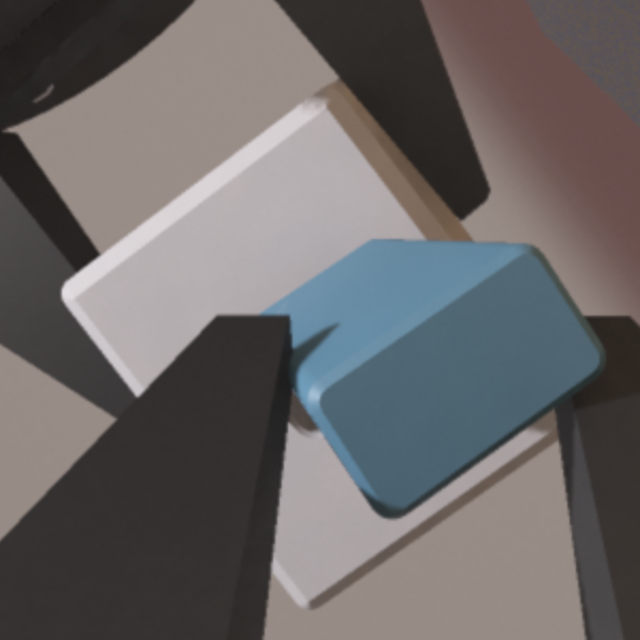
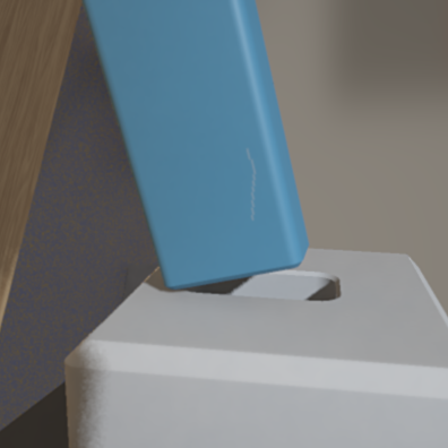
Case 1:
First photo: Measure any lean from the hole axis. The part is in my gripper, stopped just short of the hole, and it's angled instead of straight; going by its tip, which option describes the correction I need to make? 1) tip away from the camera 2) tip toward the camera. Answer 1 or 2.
2
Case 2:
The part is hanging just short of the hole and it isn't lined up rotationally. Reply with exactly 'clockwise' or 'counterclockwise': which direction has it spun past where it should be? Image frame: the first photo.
clockwise
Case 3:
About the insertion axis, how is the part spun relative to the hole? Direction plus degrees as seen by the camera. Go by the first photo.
CW 4°
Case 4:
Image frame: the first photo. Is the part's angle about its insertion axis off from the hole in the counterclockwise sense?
No.
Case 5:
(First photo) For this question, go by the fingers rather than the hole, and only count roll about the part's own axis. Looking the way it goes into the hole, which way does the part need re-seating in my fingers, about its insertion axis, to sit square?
Clockwise
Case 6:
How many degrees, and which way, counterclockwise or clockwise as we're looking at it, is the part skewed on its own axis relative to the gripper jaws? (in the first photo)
33 degrees counterclockwise
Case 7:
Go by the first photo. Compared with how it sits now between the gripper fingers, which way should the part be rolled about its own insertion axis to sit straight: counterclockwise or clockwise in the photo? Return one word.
clockwise
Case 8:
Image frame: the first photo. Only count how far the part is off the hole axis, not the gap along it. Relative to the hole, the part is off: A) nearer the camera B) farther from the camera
A
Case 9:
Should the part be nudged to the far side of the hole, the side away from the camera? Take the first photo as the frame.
Yes
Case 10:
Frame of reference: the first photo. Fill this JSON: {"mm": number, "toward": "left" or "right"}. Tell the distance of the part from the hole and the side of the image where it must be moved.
{"mm": 2.2, "toward": "right"}
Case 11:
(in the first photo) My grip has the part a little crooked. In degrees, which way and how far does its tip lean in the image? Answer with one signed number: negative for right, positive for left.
9°
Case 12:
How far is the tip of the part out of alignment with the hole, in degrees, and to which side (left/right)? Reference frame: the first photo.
9 degrees, left
